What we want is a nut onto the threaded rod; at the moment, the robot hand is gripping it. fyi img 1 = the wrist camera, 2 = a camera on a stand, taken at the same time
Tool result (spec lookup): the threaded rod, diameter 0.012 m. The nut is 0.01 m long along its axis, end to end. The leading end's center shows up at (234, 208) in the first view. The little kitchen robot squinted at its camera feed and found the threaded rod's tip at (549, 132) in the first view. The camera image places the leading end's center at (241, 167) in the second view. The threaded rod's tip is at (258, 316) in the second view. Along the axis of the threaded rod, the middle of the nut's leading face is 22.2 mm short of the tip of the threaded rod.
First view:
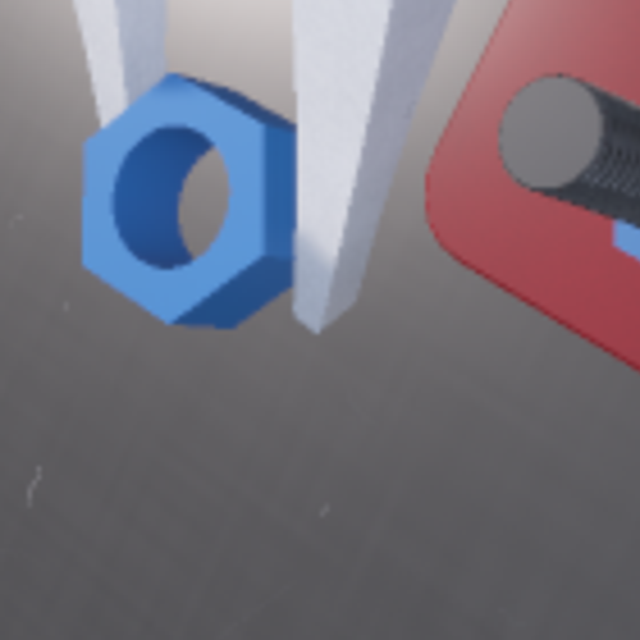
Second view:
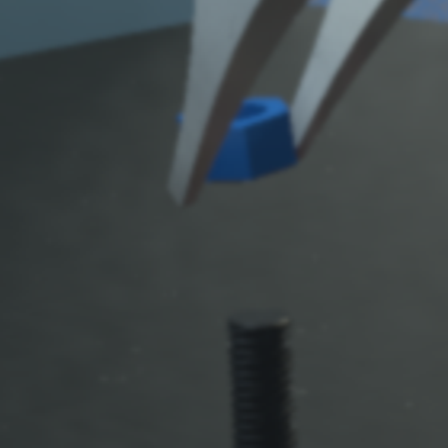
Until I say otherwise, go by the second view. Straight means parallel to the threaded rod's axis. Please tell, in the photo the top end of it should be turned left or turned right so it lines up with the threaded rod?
right

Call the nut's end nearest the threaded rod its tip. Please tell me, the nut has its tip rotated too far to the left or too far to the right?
Too far to the right.

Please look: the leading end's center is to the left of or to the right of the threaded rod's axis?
Left

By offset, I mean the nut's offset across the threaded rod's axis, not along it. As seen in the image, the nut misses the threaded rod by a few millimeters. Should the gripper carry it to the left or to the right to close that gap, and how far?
To the right, 1.7 mm

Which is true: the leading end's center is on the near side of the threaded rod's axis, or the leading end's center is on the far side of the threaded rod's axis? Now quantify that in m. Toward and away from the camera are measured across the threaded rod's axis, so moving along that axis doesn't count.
0.0223 m to the far side

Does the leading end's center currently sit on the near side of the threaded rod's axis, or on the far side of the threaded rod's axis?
Far side
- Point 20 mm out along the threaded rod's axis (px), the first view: (438, 88)
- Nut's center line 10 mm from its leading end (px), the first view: (171, 197)
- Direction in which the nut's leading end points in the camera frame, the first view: [0.56, 0.11, 0.82]
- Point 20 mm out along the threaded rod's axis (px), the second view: (252, 205)
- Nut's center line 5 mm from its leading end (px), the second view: (237, 140)
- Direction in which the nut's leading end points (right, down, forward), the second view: [0.15, 0.98, 0.14]
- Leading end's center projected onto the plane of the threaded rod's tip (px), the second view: (247, 286)
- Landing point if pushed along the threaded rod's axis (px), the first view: (369, 243)
